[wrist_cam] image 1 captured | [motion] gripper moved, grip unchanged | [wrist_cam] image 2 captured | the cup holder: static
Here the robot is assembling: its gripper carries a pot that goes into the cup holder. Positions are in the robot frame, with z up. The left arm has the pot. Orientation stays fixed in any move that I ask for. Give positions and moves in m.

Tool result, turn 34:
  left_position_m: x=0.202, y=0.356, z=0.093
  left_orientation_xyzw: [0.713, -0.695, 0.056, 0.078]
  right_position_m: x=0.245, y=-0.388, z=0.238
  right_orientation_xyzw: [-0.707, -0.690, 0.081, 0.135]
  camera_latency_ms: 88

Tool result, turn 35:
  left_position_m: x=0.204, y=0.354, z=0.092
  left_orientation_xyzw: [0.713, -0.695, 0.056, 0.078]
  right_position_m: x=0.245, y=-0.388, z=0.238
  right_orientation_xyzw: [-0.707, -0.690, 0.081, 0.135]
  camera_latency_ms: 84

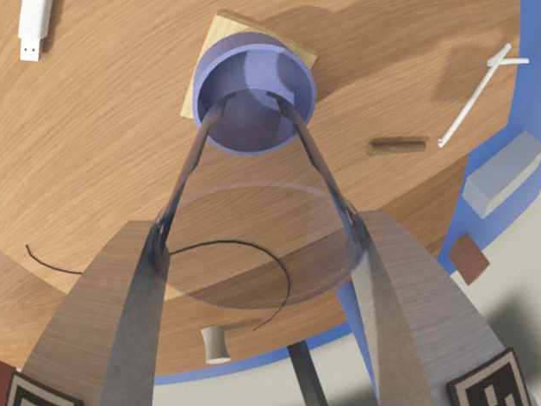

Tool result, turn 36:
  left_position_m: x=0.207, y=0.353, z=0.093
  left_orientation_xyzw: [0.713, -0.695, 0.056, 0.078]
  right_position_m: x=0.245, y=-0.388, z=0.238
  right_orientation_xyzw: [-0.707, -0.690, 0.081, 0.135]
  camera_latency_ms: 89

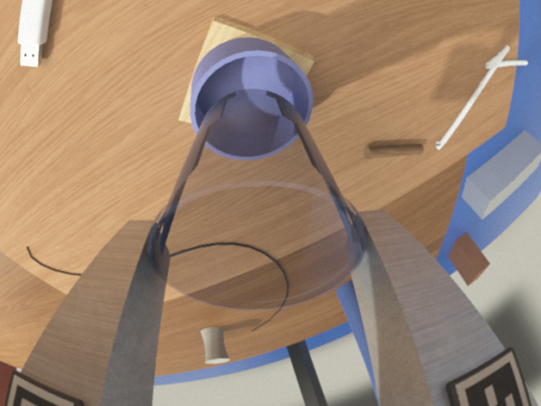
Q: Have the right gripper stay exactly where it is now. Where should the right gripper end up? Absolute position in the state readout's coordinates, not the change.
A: x=0.245, y=-0.388, z=0.238
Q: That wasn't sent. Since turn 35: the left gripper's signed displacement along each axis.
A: x=0.003, y=-0.001, z=0.001
